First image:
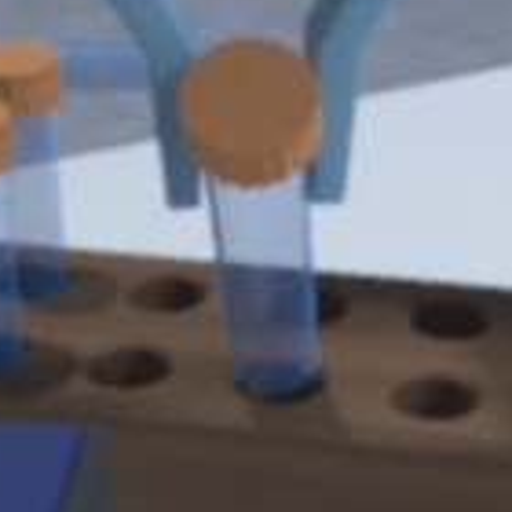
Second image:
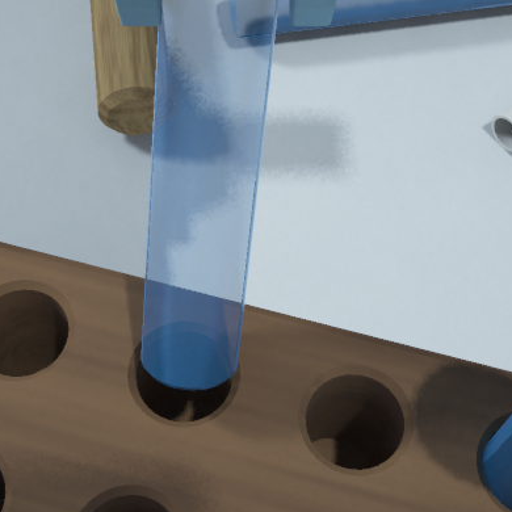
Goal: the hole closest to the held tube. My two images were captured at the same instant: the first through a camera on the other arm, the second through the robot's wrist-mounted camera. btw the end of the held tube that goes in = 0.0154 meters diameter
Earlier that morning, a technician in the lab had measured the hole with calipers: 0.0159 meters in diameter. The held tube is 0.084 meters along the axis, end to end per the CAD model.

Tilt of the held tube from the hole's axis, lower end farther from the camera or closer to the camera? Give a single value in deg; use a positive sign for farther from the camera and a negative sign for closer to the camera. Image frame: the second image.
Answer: -33
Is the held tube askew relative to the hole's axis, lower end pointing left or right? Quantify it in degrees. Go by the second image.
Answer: Left, 9 degrees
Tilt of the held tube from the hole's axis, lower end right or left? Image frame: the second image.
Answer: Left
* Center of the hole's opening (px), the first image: (279, 377)
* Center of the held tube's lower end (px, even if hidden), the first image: (273, 359)
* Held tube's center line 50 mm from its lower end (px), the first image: (260, 221)
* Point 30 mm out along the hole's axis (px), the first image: (279, 230)
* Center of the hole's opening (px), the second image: (184, 372)
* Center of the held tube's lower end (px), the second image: (189, 363)
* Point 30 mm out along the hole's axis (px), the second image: (175, 293)
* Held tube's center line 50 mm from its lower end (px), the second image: (214, 55)
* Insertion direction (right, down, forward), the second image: [0.00, 0.45, 0.89]
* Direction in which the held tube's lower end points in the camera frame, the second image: [-0.09, 0.87, 0.49]
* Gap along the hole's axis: 4.0 mm
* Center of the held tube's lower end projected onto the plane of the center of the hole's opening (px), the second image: (190, 372)
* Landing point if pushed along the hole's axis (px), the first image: (273, 378)
